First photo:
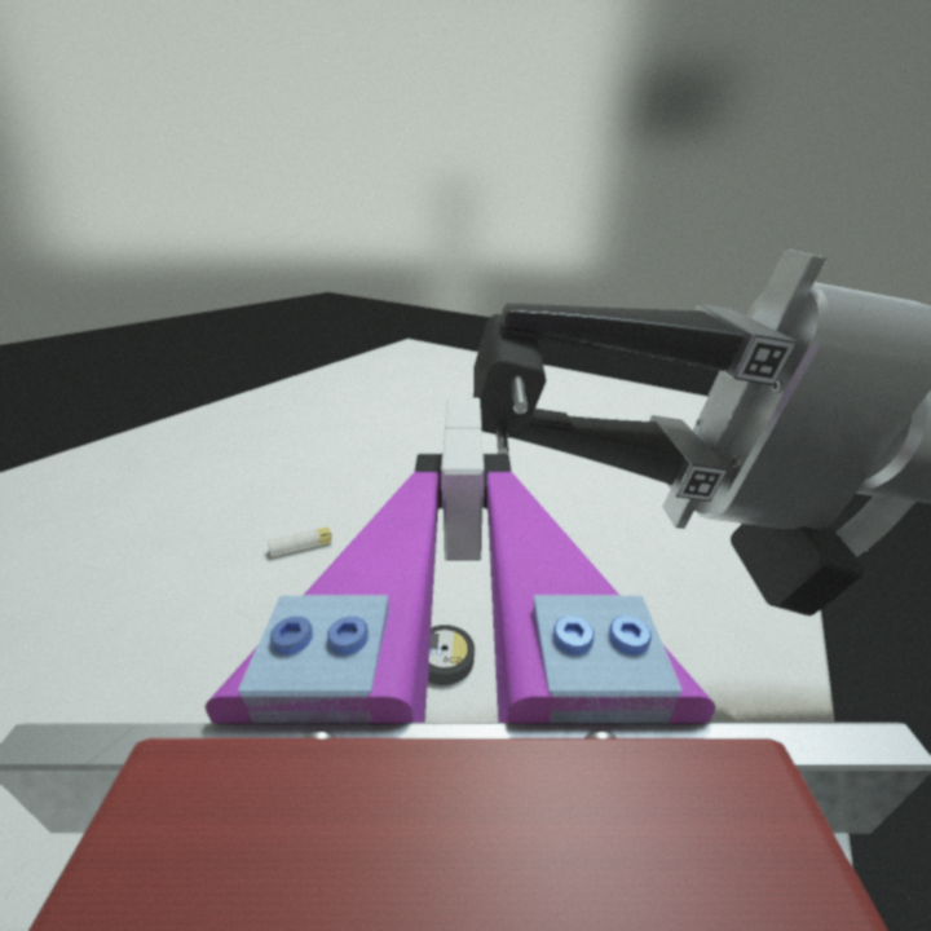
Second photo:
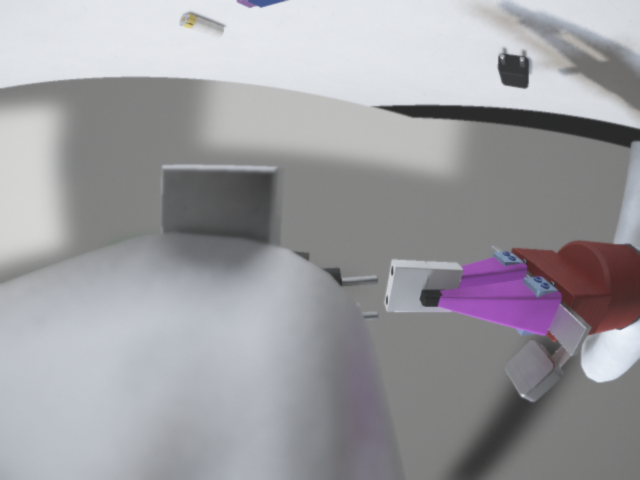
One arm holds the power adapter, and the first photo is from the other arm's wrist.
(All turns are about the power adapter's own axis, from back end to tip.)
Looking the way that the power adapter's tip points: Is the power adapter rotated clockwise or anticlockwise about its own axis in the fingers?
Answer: anticlockwise
